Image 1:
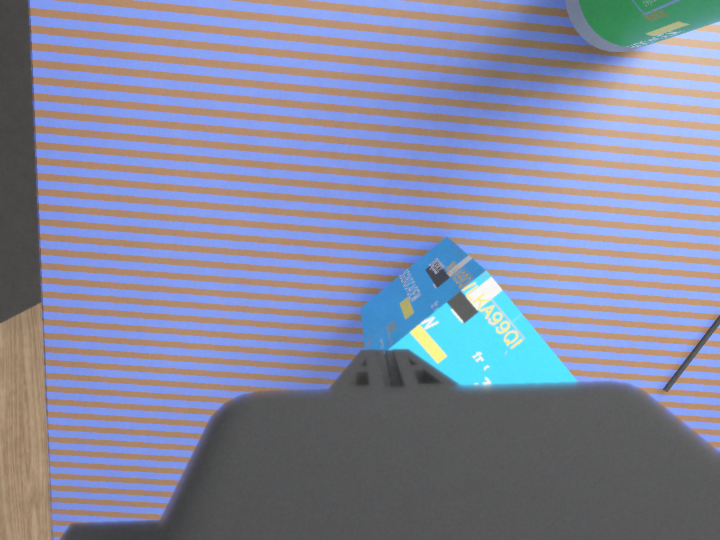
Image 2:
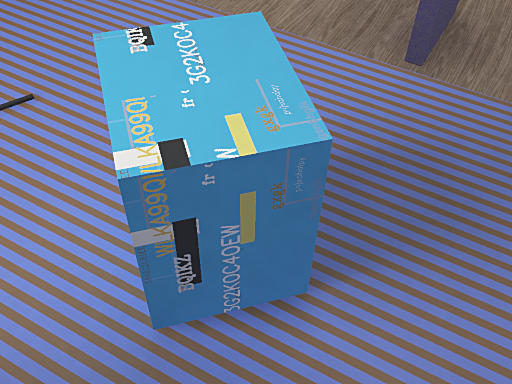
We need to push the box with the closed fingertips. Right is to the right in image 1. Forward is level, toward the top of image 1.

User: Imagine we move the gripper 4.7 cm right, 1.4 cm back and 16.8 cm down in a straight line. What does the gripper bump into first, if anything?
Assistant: The box
